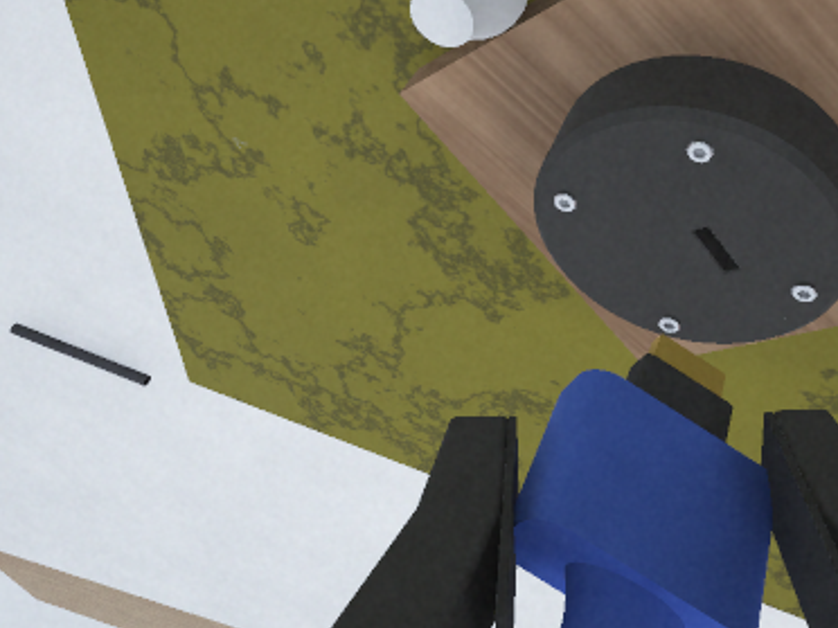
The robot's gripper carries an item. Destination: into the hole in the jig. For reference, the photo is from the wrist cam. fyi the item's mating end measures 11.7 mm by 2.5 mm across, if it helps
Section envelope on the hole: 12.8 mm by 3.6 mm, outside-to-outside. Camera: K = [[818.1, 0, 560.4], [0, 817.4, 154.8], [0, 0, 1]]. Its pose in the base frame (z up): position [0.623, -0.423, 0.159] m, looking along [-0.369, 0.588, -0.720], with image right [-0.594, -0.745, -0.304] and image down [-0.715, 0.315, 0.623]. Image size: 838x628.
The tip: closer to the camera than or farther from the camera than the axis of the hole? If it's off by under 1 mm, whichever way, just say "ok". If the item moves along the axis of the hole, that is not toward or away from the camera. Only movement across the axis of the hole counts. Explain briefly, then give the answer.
Tip at (689,357), hole at (716,250)
Gap along the axis ≈ 44.6 mm
Pushed straight in, it lands at (734,169)
Its miss has a component of 83.7 px closer to the camera
Scale that way ≈ 3.62 px/mm
Offset = 83.7 / 3.62 = 23.1 mm
Answer: closer
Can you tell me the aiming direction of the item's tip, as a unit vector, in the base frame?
[-0.07, 0.03, -1.00]
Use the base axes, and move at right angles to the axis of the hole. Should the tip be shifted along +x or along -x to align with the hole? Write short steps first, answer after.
Move right ≈ 0.3 mm, along [-0.65, -0.76, 0.00]
Move farther from the camera ≈ 23.1 mm, along [-0.76, 0.65, 0.00]
x: 0.3 × -0.65 + 23.1 × -0.76 = -17.8 mm
Answer: -x
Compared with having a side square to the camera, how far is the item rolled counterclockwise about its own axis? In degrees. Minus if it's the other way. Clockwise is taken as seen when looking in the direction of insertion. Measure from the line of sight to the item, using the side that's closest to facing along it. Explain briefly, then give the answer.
Across its tip, its midline runs from (658,337) to (719,376)
Square to the camera, that would run from (653,346) to (725,368)
So it's rolled about 24° clockwise
Answer: -24
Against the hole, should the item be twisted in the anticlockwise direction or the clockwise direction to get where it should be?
clockwise
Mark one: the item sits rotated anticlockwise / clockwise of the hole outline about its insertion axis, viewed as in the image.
anticlockwise
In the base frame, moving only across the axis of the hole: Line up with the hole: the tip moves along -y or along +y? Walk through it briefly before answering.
Move right ≈ 0.3 mm, along [-0.65, -0.76, 0.00]
Move farther from the camera ≈ 23.1 mm, along [-0.76, 0.65, 0.00]
y: 0.3 × -0.76 + 23.1 × 0.65 = 14.8 mm
Answer: +y
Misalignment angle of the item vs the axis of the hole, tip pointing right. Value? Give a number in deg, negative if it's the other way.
1
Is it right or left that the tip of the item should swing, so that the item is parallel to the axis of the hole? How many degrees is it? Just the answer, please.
left, 1 degree
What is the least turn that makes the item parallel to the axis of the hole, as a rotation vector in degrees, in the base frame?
[-2, -4, 0]
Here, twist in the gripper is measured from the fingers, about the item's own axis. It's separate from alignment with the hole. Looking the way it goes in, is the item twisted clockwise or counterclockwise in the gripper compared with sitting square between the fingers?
It's twisted clockwise in the gripper.
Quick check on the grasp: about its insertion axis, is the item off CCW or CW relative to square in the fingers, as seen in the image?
CW
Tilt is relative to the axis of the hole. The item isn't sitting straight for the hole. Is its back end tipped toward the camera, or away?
Toward
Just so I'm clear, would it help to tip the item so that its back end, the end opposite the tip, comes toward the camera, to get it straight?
No
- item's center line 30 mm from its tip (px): (639,541)
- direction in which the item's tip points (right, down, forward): [0.32, -0.57, 0.76]
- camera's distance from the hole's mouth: 17.5 cm
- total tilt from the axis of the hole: 4 degrees
